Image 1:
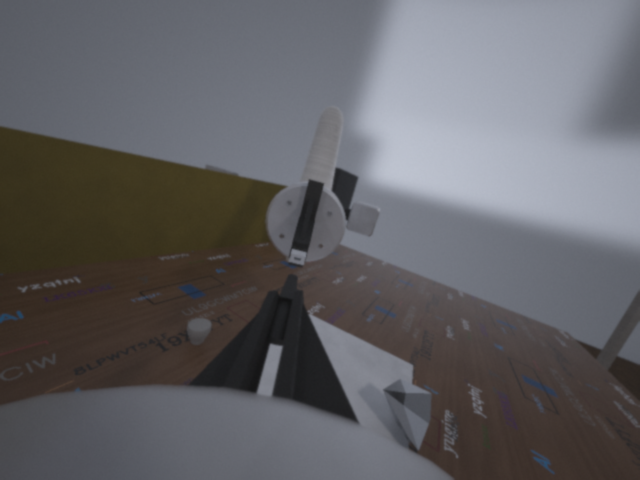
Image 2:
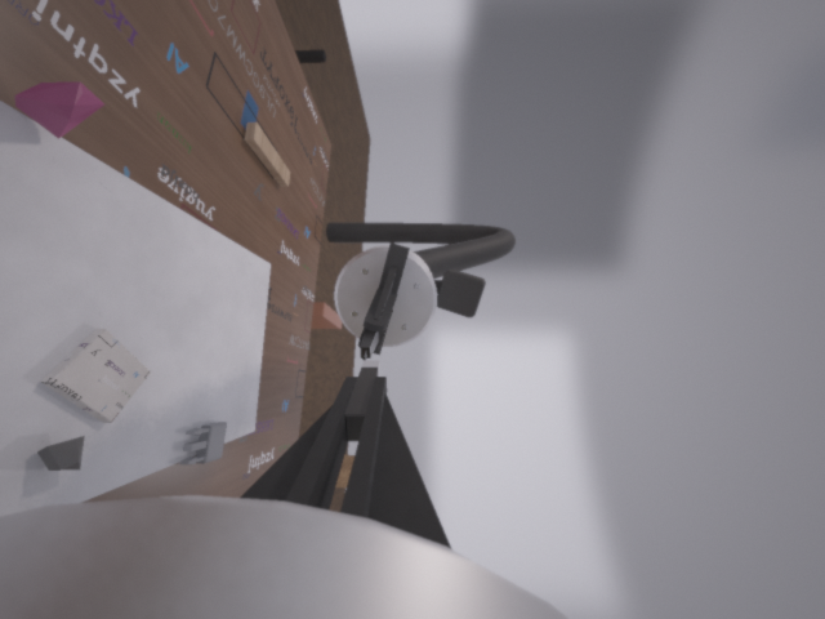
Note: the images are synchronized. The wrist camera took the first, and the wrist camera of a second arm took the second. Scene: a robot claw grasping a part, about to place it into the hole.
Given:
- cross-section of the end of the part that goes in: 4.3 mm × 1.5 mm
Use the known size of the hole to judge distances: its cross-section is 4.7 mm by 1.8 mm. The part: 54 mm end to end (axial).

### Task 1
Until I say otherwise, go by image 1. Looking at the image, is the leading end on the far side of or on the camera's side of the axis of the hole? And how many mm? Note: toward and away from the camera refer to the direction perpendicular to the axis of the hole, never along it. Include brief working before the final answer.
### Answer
Image 1: leading end at [293, 275], hole at [297, 259]
Image 2: leading end at [363, 358], hole at [372, 370]
Let g be the gap along the axis, d the offset away from image 1's camera, and s the offset to the right in image 1
s ≈ 0.0 mm
In image 1 it looks 9.2 mm out along the axis: 0.37 g + 0.93 d = 9.2
In image 2 it looks 4.1 mm out along the axis: 0.46 g - 0.24 d + 0.85 s = 4.1
Solving: g = 11.7 mm, d = 5.3 mm
Answer: 5.3 mm to the far side

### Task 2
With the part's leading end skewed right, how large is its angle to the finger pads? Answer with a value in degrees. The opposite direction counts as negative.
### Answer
0

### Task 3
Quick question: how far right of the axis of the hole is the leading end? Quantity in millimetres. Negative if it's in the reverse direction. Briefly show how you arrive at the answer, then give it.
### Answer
Leading end at [293, 275], hole at [297, 259]
Gap along the axis ≈ 11.6 mm
Pushed straight in, it lands at [295, 266]
Its miss has a component of 0.0 px left
Scale that way ≈ 1.65 px/mm
Offset = 0.0 / 1.65 = 0.0 mm
Answer: 0.0

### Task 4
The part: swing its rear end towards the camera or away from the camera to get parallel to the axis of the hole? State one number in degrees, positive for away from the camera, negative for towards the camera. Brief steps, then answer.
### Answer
If it were straight, the part would be seen about 26° from end-on
It's seen about 26° from end-on
Its rear end leans 26 - 26 = 0°
Answer: 0
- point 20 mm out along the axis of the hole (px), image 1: [293, 272]
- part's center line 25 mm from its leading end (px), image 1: [287, 298]
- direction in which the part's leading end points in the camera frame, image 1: [0.00, -0.28, 0.96]
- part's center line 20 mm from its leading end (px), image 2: [369, 341]
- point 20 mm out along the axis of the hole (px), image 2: [377, 350]
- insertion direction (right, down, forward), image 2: [0.00, 0.27, -0.96]
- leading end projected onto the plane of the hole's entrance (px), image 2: [359, 370]
